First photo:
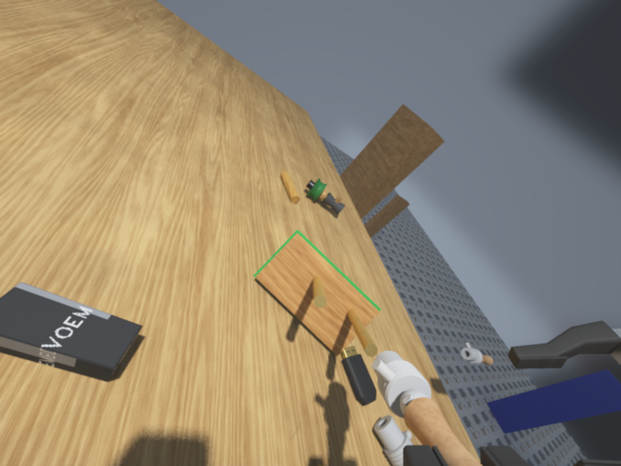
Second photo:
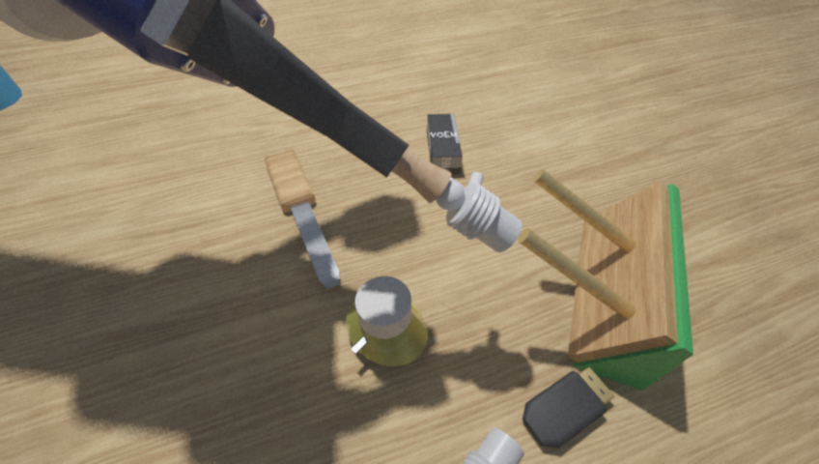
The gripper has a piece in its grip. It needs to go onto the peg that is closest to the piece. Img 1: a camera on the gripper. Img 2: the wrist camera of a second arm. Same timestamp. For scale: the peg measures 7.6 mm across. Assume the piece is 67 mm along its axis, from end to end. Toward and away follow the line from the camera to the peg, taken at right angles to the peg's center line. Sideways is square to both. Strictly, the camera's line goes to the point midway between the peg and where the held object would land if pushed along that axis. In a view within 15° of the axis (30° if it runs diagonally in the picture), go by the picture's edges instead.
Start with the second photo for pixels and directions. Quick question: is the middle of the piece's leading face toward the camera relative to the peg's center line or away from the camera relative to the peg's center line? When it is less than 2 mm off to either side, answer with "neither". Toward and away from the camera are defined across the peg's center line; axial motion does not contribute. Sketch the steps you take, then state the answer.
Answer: The second photo: leading end at (508,236), peg at (523,235)
The first photo: leading end at (387,365), peg at (371,350)
Let g be the gap along the axis, d the offset away from the second photo's camera, and s the offset downward in the second photo
s ≈ 4.1 mm
In the second photo it looks 4.7 mm out along the axis: 0.9 g + 0.43 d - 0.01 s = 4.7
In the first photo it looks 4.1 mm across the axis (right is positive): -0.89 d - 0.46 s = 4.1
Solving: g = 8.5 mm, d = -6.7 mm
=> Toward
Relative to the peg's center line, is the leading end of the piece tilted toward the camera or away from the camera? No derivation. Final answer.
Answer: Away
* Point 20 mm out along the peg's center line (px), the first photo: (381,369)
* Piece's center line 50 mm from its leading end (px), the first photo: (443,446)
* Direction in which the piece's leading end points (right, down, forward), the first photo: [-0.04, -0.01, 1.00]
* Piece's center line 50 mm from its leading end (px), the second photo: (410,167)
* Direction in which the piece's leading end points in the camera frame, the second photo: [0.81, 0.53, 0.25]
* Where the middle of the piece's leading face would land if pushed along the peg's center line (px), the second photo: (523,247)
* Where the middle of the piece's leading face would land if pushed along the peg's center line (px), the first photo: (383,357)
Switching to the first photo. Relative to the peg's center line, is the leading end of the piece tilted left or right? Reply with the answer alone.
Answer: Left
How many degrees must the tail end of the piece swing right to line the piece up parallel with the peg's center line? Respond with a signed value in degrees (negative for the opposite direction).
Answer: -2
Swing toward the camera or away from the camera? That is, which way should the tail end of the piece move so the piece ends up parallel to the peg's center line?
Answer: Toward
